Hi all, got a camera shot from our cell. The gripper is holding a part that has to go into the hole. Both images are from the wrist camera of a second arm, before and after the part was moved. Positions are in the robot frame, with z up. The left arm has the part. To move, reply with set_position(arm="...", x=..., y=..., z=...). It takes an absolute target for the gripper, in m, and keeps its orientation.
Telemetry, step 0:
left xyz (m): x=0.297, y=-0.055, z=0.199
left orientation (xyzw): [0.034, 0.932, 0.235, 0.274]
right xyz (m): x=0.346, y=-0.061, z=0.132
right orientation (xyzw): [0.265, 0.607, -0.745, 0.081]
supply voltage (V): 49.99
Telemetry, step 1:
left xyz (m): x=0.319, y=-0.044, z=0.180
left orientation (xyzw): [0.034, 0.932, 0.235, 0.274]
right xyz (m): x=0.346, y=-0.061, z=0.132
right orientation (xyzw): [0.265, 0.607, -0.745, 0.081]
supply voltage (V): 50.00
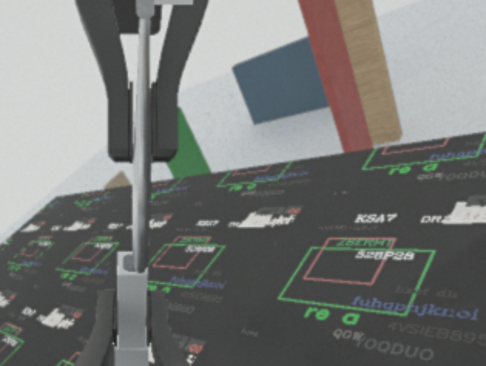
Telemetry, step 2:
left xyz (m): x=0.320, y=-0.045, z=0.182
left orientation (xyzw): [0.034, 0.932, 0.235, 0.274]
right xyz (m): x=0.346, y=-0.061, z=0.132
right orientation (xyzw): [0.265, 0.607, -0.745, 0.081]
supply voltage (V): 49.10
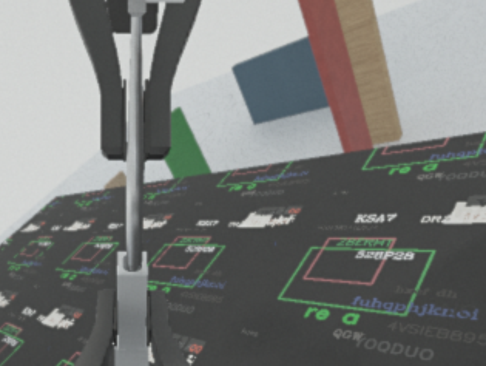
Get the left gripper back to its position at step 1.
set_position(arm="left", x=0.319, y=-0.044, z=0.180)
